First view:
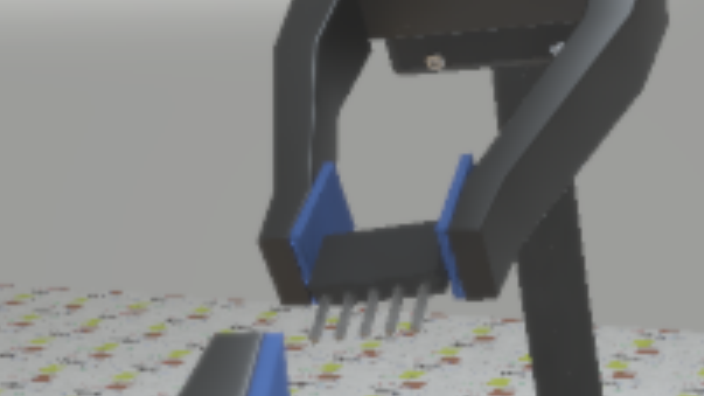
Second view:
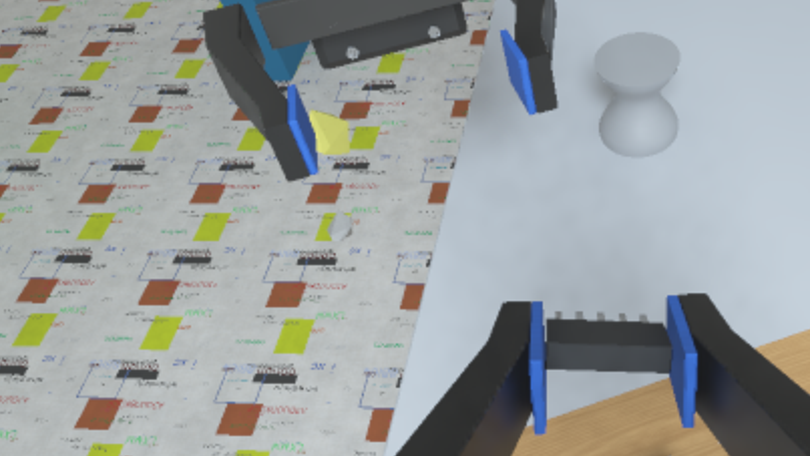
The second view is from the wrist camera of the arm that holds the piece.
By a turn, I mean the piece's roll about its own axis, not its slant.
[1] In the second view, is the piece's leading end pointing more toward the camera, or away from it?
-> Away
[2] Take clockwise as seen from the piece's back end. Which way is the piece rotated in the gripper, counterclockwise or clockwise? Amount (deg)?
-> Clockwise, 5.2 degrees
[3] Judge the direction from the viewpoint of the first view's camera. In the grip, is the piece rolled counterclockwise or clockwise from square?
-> Counterclockwise
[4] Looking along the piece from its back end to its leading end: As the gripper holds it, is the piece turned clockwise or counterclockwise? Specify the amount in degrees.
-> Clockwise, 5.2 degrees
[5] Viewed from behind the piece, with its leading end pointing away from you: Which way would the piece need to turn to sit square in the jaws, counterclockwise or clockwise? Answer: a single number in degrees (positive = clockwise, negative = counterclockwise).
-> -5.2
